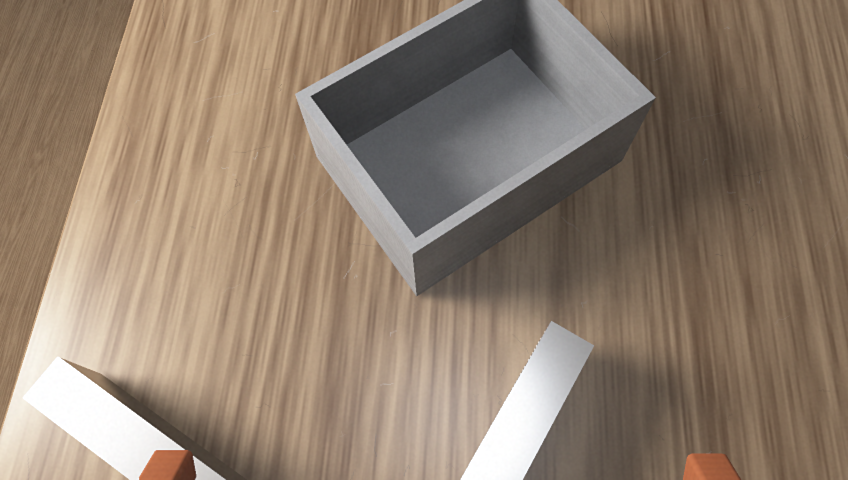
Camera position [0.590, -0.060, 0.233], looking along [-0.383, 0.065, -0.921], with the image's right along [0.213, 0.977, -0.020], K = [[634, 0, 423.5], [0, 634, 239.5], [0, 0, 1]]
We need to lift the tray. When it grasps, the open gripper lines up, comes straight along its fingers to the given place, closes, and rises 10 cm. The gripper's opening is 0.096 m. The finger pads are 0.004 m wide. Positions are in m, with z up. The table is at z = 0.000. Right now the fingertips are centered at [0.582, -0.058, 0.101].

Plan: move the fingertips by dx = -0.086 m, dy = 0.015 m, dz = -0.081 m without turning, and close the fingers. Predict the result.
It slips out as the fingers close.

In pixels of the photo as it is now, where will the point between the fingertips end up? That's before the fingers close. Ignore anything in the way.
[424, 228]

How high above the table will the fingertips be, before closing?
0.020 m

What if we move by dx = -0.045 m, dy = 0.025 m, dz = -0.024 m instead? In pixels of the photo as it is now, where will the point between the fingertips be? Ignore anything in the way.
[494, 271]

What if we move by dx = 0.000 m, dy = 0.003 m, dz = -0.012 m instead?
[453, 465]

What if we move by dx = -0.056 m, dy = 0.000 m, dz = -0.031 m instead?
[393, 263]

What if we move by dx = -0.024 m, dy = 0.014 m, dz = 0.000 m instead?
[478, 335]

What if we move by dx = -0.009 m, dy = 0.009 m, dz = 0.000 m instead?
[473, 410]

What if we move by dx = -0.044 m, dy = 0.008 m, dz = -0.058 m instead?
[432, 323]

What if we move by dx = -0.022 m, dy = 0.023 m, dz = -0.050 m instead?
[499, 379]
